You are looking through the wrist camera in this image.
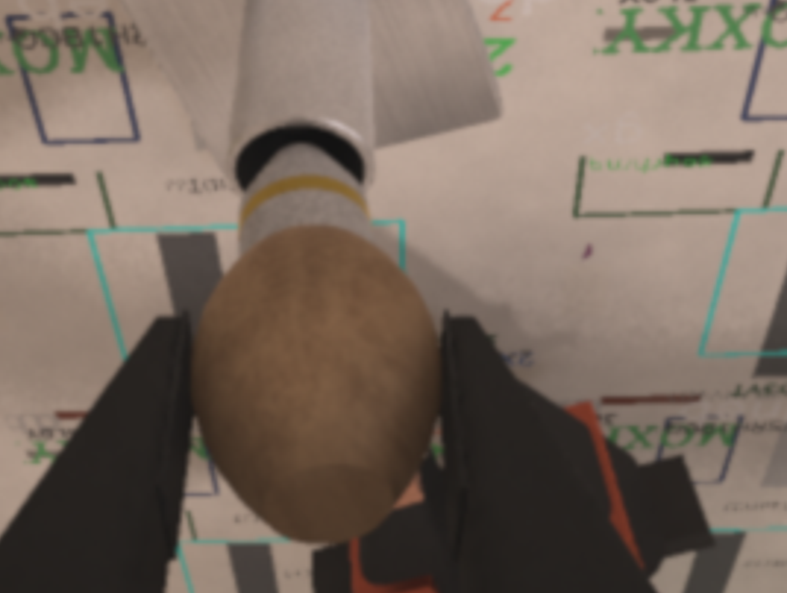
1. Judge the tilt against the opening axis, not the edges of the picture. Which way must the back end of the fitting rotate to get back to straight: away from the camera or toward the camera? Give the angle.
Away from the camera, 7°
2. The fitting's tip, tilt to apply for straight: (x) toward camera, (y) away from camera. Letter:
x
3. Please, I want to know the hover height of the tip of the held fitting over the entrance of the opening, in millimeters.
5.5 mm
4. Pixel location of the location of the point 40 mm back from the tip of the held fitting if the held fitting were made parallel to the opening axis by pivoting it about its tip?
[287, 449]
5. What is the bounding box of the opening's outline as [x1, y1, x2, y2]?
[234, 124, 365, 215]
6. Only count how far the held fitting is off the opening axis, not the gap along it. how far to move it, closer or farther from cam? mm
farther, 6.8 mm
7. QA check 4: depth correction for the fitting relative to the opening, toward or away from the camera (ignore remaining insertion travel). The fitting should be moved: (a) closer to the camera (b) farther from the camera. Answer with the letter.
b
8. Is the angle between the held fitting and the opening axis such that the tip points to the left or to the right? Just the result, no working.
Left
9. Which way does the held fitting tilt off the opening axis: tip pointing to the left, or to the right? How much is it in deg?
Left, 5°
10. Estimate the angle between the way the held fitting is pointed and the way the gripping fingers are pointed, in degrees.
8°
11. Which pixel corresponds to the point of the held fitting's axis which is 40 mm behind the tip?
[321, 424]
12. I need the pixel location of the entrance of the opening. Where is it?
[300, 171]
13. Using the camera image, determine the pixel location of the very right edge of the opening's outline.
[365, 174]
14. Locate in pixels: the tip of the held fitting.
[299, 167]
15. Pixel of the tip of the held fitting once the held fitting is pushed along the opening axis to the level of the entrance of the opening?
[300, 139]
